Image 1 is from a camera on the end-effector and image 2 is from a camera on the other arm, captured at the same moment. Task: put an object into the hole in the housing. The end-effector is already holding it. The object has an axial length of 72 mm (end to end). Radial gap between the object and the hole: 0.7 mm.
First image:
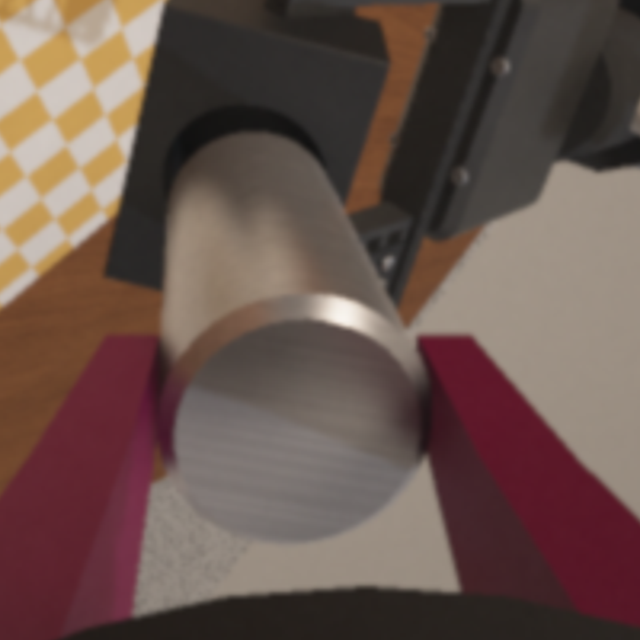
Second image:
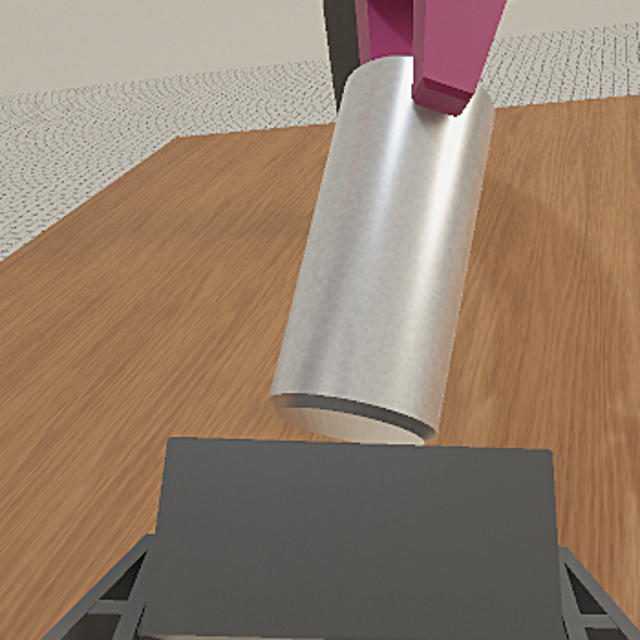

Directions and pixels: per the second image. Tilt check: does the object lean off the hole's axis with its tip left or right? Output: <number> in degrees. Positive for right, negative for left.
-10
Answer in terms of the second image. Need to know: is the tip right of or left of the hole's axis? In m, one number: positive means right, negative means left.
-0.0015
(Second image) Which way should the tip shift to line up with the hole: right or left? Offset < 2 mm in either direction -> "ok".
ok
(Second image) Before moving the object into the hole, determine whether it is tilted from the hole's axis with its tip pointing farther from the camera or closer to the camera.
Farther
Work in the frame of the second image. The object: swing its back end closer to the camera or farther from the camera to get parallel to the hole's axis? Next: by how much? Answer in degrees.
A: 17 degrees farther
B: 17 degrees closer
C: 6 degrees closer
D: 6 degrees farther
D
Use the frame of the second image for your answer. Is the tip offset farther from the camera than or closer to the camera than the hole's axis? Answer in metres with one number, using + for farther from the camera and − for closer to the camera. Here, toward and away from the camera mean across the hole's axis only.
-0.0022
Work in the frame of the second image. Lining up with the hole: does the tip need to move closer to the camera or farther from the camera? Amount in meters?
0.0022 m farther
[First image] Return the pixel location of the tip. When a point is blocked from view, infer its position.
[250, 209]
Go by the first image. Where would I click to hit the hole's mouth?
[244, 181]
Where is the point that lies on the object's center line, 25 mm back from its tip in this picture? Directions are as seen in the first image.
[262, 262]
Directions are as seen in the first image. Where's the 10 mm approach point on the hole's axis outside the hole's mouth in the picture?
[240, 205]
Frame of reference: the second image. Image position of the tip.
[350, 429]
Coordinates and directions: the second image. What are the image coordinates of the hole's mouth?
[356, 473]
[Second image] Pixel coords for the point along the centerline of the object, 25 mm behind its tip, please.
[377, 303]
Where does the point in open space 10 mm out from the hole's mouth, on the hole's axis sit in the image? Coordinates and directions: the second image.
[358, 421]
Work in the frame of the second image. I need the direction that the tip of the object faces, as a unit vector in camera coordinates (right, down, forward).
[-0.19, 0.94, -0.29]
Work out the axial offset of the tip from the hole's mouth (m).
0.0077
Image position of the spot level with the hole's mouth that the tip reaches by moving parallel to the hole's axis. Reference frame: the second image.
[348, 470]
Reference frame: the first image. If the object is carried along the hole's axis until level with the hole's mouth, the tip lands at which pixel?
[253, 190]
